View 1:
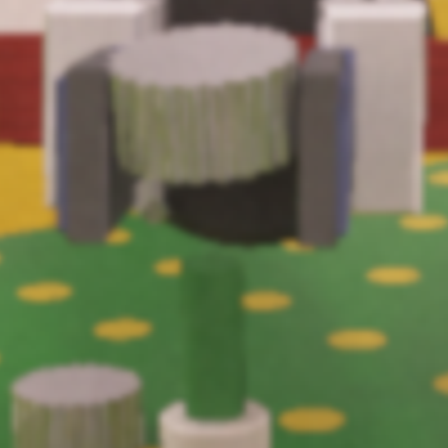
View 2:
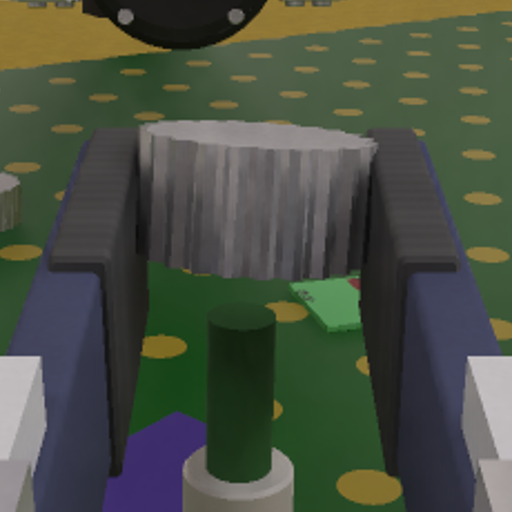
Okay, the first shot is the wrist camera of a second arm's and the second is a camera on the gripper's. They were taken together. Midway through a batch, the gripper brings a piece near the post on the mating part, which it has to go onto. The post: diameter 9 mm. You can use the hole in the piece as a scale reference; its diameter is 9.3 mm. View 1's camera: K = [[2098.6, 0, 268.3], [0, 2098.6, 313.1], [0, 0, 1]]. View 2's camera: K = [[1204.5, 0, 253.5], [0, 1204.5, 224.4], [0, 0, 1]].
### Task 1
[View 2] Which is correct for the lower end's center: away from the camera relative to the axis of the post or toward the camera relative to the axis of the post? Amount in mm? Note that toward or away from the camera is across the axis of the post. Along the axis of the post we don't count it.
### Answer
12.6 mm toward

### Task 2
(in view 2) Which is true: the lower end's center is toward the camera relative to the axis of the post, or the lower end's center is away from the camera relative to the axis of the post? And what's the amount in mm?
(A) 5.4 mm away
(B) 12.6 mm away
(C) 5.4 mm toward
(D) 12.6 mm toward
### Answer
D

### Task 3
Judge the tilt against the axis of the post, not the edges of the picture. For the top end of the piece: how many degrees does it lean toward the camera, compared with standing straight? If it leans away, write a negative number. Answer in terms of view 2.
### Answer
-9°

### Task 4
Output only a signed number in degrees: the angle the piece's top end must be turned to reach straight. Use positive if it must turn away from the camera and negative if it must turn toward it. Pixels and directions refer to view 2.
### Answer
-9

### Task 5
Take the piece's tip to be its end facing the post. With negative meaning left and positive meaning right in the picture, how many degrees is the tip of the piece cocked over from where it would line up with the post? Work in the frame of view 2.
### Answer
-2°

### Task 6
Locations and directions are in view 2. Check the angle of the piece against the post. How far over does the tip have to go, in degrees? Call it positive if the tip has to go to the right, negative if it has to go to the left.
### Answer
+2°

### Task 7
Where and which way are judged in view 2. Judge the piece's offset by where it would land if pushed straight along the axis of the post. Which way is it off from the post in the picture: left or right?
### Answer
Right

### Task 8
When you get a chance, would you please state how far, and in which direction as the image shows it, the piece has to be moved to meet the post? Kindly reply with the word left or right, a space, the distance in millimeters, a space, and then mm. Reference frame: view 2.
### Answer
left 0.9 mm
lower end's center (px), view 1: [209, 147]
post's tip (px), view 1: [210, 262]
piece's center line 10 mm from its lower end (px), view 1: [204, 81]
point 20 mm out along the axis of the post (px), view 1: [207, 120]
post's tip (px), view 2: [241, 315]
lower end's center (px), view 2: [250, 253]
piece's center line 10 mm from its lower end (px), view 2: [256, 167]
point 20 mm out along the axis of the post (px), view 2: [245, 167]
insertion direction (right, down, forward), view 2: [-0.02, 0.94, 0.34]
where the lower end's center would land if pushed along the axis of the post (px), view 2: [248, 358]
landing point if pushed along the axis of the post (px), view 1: [212, 239]

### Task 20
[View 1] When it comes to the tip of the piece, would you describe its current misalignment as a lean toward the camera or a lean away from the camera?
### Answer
Away

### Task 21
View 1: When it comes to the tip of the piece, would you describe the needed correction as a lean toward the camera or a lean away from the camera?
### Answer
Toward

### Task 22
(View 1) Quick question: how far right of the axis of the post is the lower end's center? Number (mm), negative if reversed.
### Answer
0.3
